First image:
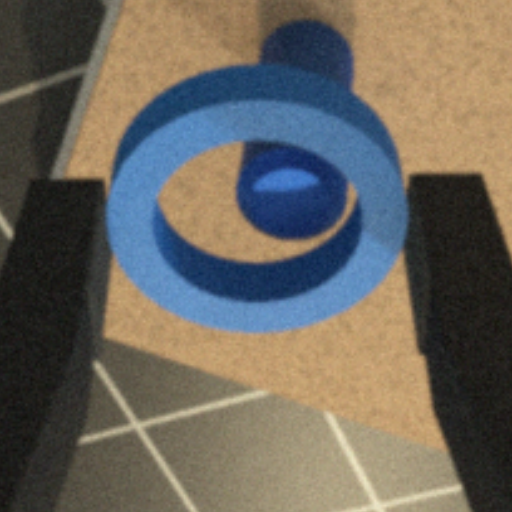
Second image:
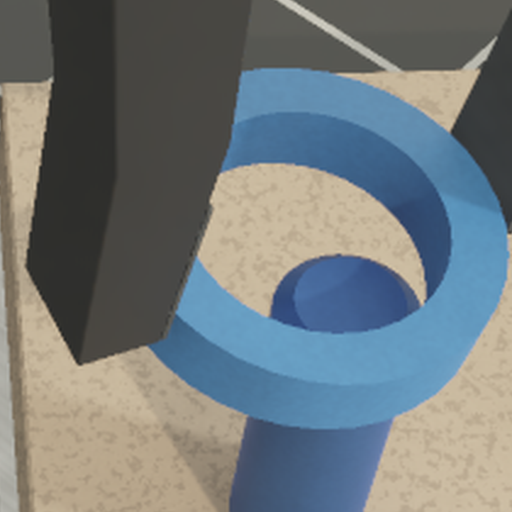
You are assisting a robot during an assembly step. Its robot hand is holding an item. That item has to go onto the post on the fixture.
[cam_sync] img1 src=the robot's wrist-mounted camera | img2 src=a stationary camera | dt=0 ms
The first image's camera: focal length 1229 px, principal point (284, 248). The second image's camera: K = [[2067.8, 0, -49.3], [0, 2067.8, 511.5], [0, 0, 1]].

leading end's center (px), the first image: (257, 186)
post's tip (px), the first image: (290, 204)
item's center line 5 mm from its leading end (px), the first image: (257, 210)
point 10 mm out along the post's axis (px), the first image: (285, 249)
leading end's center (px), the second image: (295, 268)
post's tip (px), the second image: (350, 301)
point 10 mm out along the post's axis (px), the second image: (367, 238)
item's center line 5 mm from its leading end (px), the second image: (308, 238)
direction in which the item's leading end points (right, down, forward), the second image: [-0.12, 0.49, 0.86]
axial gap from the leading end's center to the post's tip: 2.4 mm
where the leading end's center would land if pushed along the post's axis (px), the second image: (291, 283)
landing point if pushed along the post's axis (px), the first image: (258, 175)

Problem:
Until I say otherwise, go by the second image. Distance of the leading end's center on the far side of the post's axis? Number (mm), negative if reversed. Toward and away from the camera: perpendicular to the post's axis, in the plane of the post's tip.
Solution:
0.6

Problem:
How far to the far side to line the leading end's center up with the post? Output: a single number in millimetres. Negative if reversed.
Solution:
-0.6

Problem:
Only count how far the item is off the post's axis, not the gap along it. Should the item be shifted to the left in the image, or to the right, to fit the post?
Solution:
It should be shifted to the right.

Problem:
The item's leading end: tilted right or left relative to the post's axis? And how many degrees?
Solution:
7 degrees left

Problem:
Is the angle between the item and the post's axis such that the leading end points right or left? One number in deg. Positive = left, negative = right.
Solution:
7

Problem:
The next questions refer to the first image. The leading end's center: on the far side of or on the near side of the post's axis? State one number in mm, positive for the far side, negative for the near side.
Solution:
-3.8

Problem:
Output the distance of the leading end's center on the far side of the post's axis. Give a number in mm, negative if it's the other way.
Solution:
-3.8
